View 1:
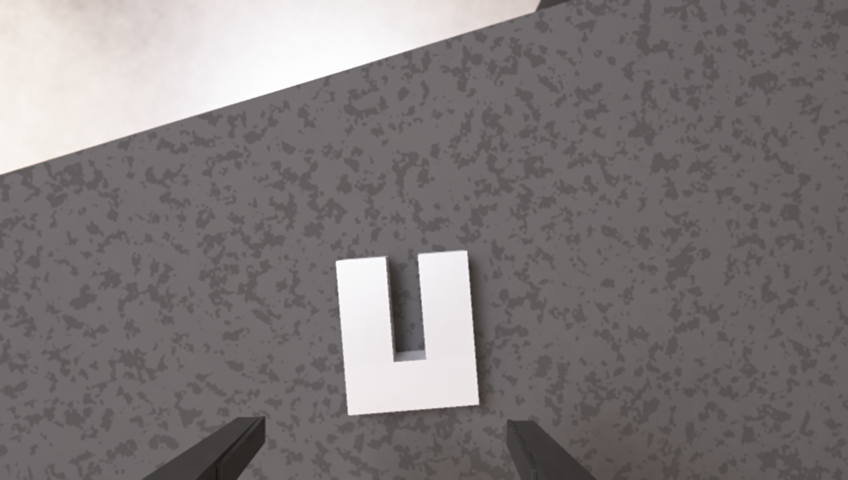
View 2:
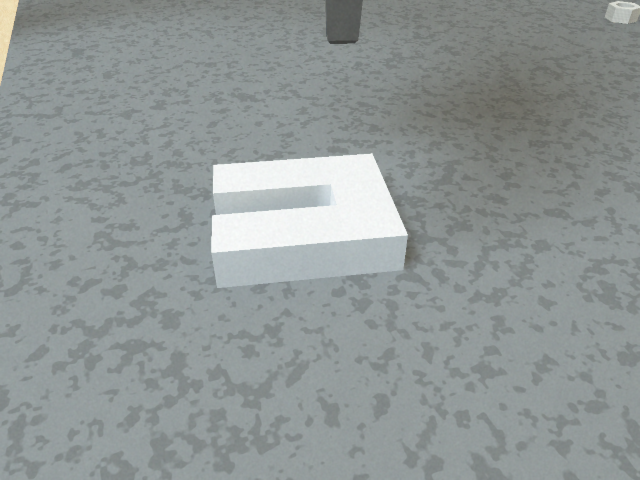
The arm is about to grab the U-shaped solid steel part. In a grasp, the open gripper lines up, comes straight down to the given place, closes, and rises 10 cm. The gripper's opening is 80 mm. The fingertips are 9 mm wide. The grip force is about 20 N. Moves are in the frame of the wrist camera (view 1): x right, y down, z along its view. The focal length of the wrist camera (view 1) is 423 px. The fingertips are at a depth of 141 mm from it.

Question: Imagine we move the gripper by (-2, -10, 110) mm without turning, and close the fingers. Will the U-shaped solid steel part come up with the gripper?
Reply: No

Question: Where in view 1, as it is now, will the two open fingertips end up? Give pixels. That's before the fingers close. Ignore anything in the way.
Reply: (331, 328) and (466, 330)

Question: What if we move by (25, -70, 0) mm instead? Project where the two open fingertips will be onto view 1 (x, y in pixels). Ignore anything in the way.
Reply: (340, 217) and (581, 221)

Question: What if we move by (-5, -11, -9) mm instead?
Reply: (240, 407) and (497, 410)

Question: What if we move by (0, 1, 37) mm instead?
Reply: (298, 391) and (489, 393)

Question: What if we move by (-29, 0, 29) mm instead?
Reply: (220, 396) and (420, 399)

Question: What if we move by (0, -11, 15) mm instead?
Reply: (280, 380) and (498, 383)

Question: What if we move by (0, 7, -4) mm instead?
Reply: (260, 455) and (509, 458)
